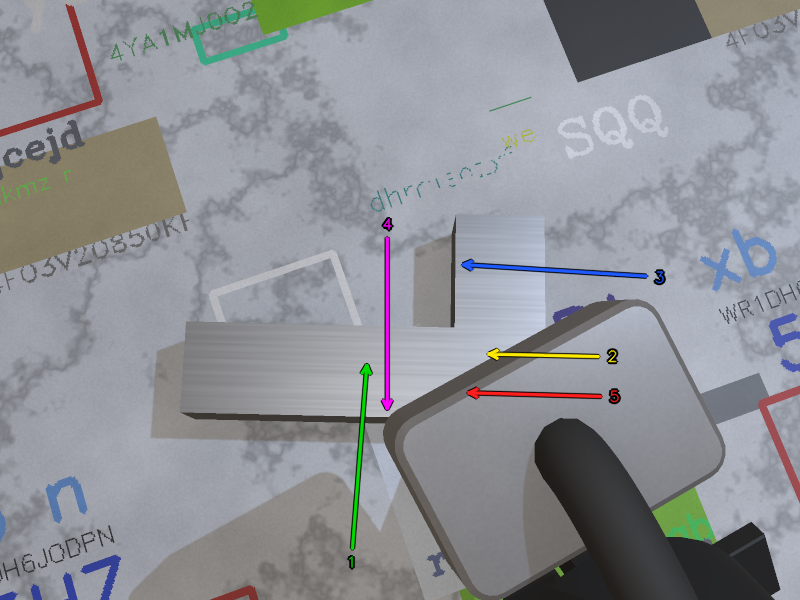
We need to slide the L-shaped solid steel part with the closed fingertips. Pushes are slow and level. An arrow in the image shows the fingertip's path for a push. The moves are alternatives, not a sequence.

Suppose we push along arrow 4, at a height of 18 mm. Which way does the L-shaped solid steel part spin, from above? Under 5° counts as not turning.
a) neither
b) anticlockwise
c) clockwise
b

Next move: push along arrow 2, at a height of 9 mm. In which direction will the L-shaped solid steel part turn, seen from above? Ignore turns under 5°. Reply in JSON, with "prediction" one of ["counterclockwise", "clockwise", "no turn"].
{"prediction": "no turn"}
